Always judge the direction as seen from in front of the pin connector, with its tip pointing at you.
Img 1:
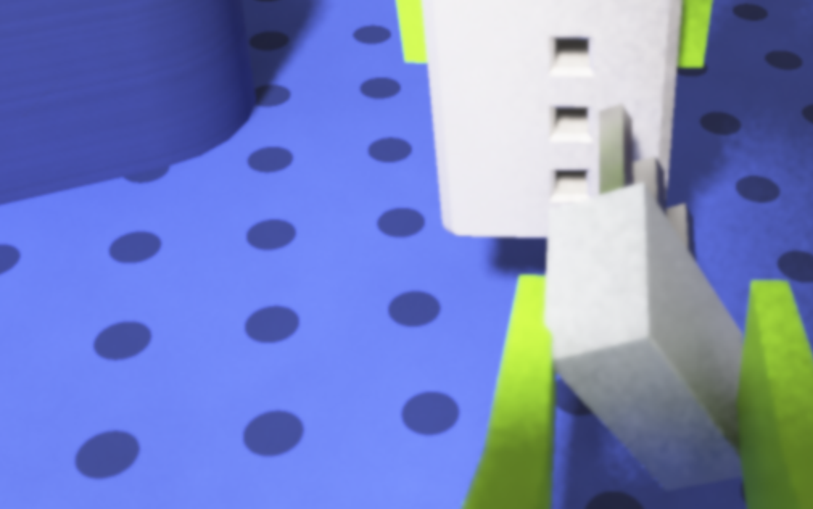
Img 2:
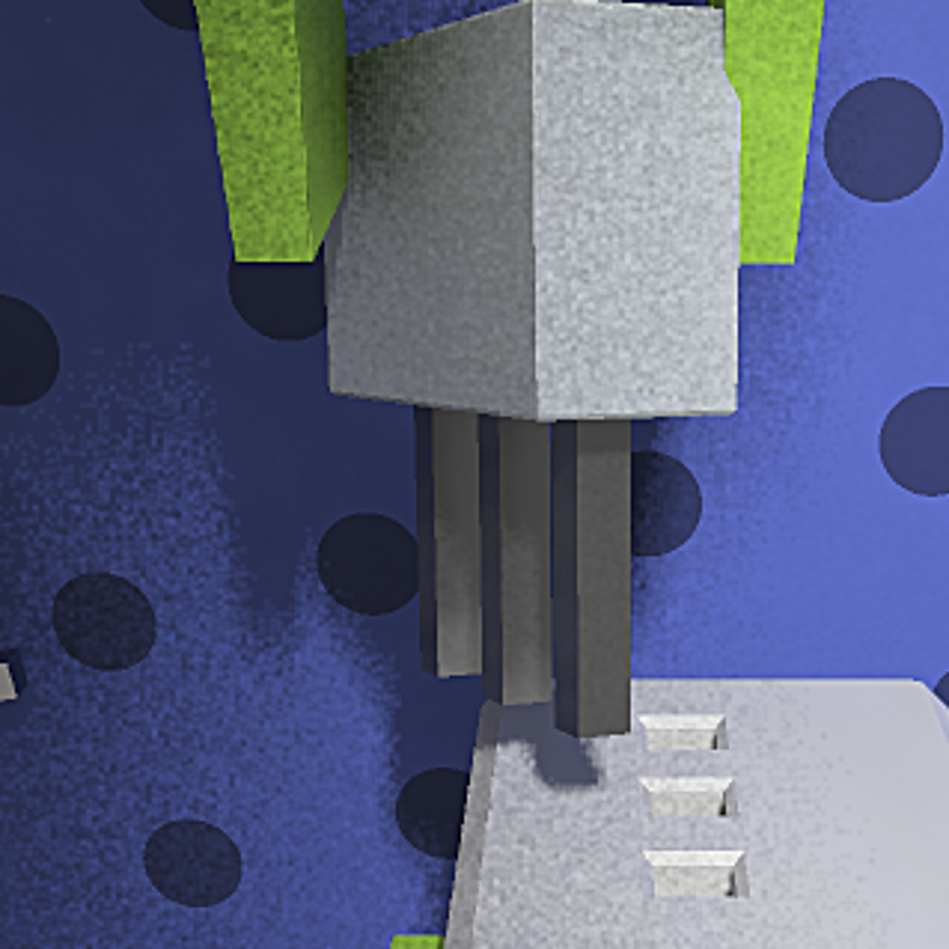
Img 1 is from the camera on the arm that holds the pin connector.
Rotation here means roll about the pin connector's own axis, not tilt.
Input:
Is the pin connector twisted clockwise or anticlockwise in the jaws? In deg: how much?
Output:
26 deg clockwise
